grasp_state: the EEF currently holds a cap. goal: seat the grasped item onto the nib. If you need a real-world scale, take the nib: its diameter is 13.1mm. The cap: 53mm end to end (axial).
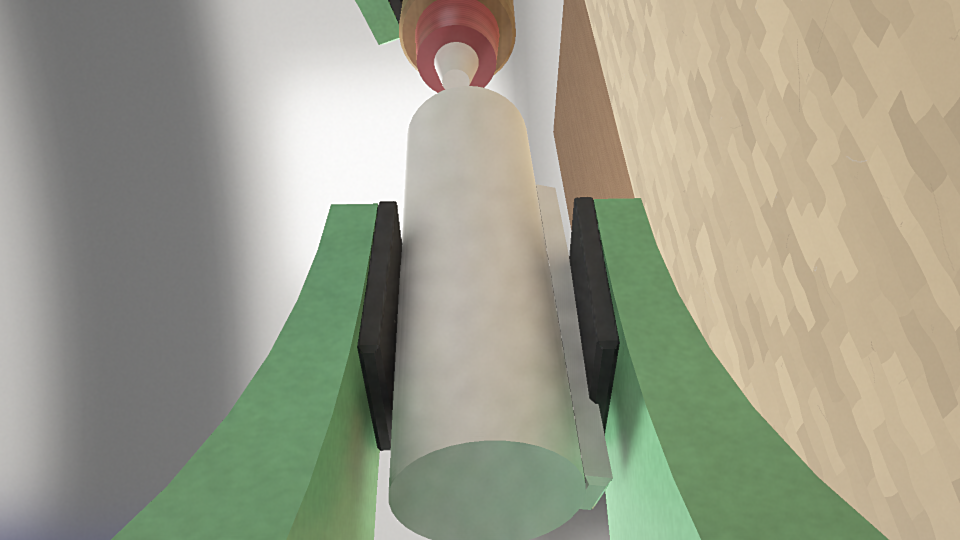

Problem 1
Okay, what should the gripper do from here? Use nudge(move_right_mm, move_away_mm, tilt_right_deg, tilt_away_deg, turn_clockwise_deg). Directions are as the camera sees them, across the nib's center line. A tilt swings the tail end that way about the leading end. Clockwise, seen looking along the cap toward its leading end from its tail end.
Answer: nudge(-1.7, -1.6, -2, 1, 0)

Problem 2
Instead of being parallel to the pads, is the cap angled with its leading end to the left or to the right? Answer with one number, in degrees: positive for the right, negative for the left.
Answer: -2
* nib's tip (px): (455, 81)
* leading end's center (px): (467, 138)
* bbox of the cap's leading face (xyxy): [407, 85, 526, 187]
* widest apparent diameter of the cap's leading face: 119 px
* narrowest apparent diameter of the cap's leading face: 102 px
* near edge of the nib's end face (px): (456, 69)
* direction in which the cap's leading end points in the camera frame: [-0.04, -0.67, 0.74]
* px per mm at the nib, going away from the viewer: 6.3
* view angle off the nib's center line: 30°

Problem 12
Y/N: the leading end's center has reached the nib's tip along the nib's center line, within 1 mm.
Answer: no
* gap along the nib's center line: 1.20 cm
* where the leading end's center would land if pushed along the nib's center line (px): (467, 91)
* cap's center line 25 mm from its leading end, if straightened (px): (465, 268)
